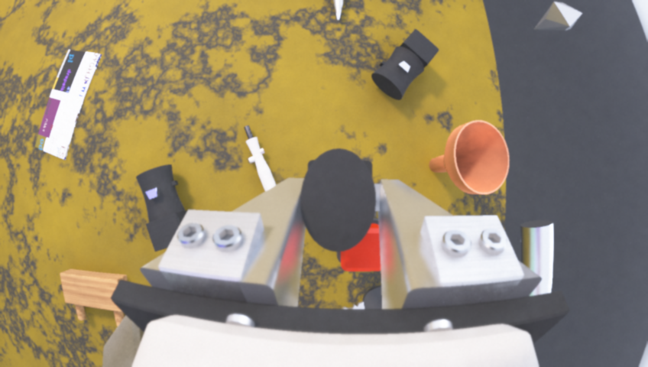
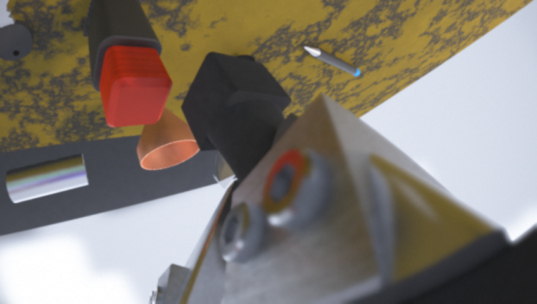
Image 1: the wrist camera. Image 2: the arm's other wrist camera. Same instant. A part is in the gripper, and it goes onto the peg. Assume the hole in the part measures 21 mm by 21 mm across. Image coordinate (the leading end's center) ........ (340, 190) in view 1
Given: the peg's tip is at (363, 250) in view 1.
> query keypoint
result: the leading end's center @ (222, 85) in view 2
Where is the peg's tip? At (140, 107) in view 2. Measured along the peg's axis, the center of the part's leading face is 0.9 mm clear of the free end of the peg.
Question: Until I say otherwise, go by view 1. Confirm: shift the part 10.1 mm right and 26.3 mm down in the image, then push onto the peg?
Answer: Not yet. Tilt the part's back end 4° up in the image, pivoting on its leading end. Then make that move, and guide it straight on.

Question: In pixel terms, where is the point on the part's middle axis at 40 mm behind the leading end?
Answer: (338, 198)

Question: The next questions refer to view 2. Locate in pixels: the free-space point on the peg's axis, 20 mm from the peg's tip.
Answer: (161, 159)

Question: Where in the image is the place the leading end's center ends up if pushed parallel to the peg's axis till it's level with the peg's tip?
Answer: (221, 83)

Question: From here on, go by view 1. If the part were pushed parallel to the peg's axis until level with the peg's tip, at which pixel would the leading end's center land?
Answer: (340, 190)

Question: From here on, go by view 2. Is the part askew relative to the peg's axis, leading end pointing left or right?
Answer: right

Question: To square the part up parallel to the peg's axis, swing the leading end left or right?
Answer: left
